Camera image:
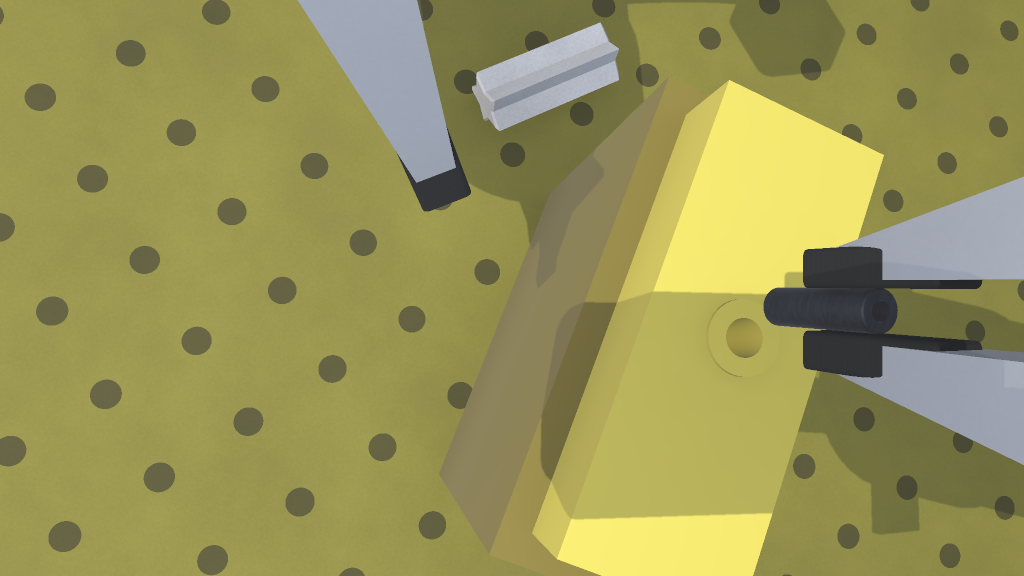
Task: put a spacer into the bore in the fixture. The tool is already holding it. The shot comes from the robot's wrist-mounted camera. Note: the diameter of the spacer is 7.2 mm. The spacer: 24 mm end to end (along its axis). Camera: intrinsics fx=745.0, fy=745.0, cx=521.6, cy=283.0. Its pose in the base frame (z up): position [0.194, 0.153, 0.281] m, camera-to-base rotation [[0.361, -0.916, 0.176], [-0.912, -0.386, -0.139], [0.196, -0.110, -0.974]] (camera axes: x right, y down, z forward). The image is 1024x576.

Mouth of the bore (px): x=744, y=337
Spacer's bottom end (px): x=779, y=306
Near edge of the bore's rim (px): x=726, y=340
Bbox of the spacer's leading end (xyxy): [763, 287, 795, 325]
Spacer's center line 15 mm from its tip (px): x=837, y=309
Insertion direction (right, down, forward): [-0.20, 0.11, 0.97]
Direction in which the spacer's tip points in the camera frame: [-0.32, 0.00, 0.95]
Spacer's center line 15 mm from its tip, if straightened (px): x=826, y=299
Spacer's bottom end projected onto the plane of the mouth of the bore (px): x=754, y=310

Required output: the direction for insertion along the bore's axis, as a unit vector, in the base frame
[0.00, 0.00, -1.00]

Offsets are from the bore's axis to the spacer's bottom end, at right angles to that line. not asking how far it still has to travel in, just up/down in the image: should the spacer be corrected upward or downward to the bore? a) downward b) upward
a

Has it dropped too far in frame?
No

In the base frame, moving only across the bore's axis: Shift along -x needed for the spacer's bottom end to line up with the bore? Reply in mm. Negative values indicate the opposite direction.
6.0

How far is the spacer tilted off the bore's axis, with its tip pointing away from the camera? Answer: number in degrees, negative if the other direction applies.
-7

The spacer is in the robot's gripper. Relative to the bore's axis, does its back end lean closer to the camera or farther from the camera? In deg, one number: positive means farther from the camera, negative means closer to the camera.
7

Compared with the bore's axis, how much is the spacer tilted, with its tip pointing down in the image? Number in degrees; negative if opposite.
-7

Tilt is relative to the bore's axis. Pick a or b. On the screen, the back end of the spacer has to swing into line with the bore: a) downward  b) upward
b

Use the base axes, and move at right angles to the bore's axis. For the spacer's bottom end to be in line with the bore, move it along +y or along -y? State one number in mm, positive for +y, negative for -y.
0.2

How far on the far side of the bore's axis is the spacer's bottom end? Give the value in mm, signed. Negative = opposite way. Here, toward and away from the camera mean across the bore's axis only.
3.1

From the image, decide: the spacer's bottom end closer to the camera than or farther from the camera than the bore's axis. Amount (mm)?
3.1 mm farther

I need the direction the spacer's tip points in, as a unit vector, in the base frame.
[0.05, 0.16, -0.99]

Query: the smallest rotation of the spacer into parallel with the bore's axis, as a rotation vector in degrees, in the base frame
[-9, 3, 0]
